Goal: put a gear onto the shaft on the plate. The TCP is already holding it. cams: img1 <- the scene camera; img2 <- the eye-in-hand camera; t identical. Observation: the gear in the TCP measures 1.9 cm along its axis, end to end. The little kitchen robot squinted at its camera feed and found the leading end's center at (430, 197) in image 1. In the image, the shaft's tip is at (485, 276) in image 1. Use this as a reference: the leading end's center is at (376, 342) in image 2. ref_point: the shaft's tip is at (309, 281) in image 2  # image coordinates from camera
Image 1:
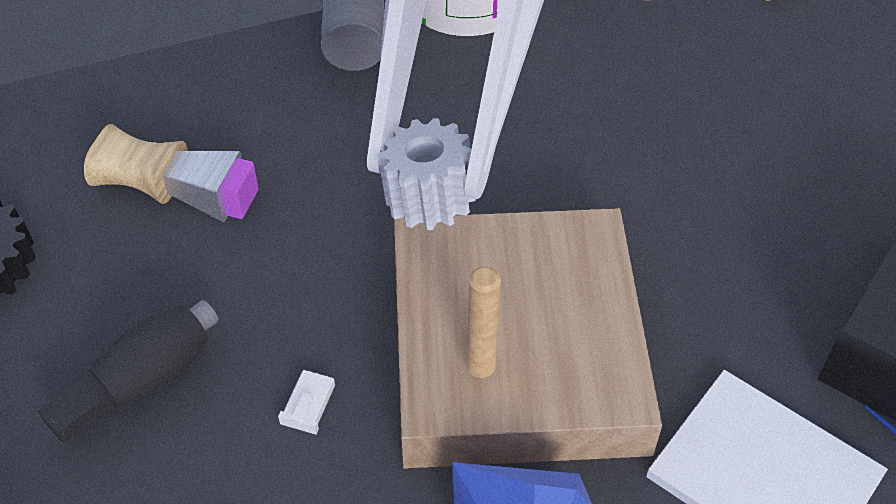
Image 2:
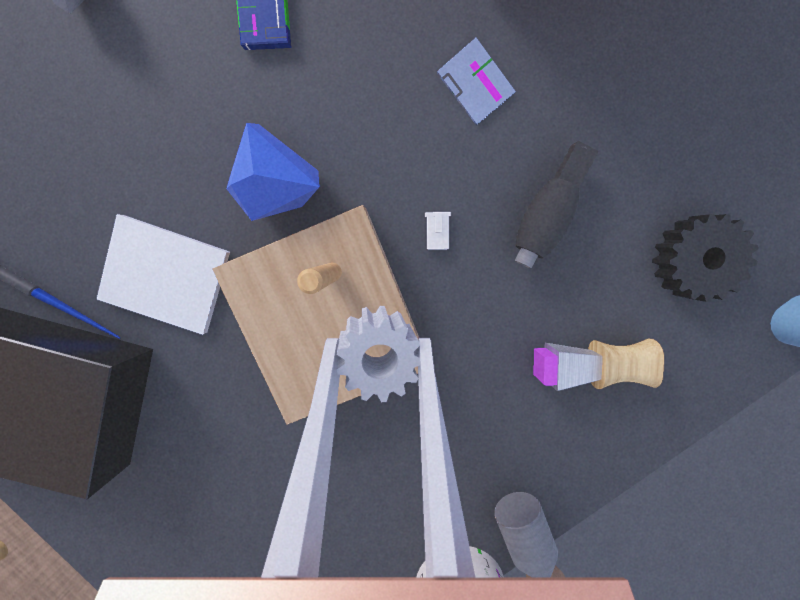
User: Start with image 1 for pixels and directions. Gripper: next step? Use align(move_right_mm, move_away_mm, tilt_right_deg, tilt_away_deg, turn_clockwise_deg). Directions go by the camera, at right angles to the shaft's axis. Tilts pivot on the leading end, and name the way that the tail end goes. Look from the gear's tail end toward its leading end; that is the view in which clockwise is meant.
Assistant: align(15.8, -27.6, 5, -5, 0)
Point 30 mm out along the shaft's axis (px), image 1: (488, 208)
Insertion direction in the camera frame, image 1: [0.00, 0.61, 0.79]
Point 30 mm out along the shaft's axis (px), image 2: (282, 293)
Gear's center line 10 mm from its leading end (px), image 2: (378, 351)
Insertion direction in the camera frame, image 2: [0.00, -0.14, 0.99]
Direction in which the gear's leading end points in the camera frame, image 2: [-0.11, -0.19, 0.98]
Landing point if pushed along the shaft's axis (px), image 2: (377, 340)
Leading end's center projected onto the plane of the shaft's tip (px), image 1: (430, 201)
